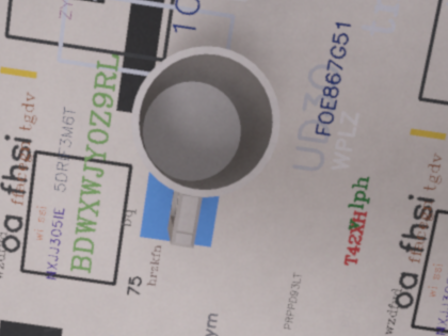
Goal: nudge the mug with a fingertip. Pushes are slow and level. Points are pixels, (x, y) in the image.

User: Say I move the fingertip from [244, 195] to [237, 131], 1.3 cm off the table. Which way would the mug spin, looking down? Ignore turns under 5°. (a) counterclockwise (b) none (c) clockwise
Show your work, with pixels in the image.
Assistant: In the image, it goes mostly up.
The center of mass is at [194, 139].
The push's line passes right of the center of mass.
Pushing up, right of the center of mass, turns it counterclockwise.
Answer: a
